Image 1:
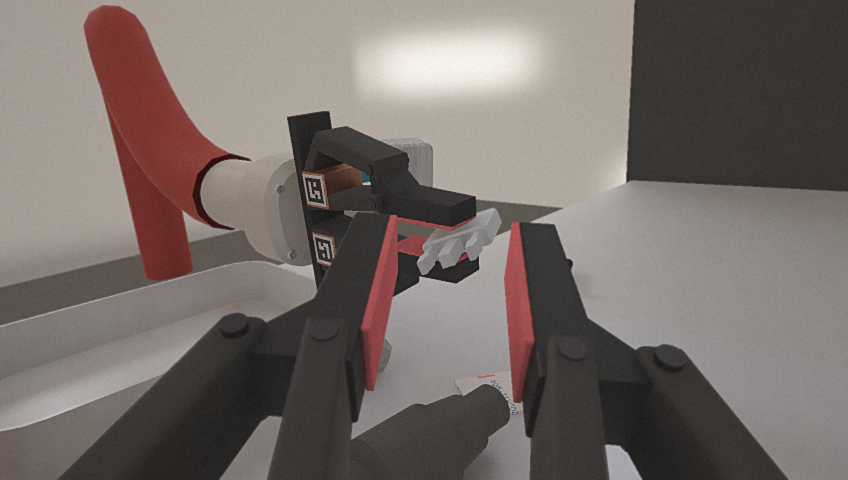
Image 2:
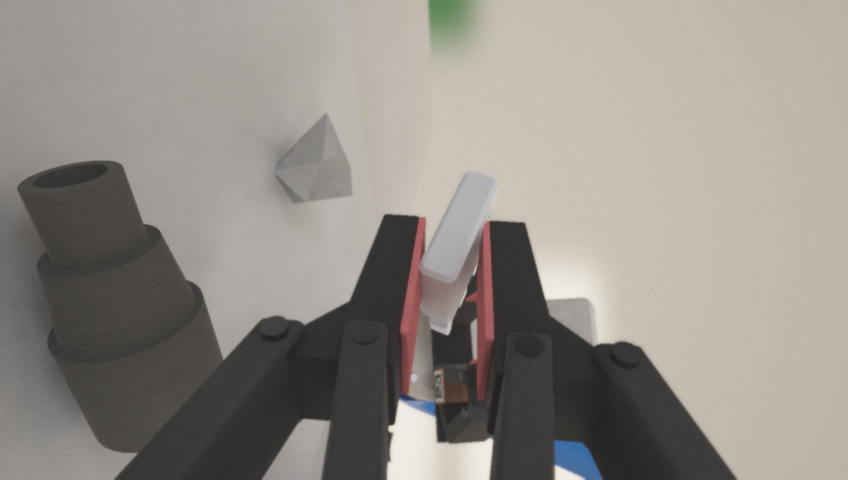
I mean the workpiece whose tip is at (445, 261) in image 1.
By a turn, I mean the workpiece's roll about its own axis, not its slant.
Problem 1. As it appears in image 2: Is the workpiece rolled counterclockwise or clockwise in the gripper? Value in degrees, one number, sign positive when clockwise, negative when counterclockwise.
19.0
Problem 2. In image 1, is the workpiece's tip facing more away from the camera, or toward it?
toward
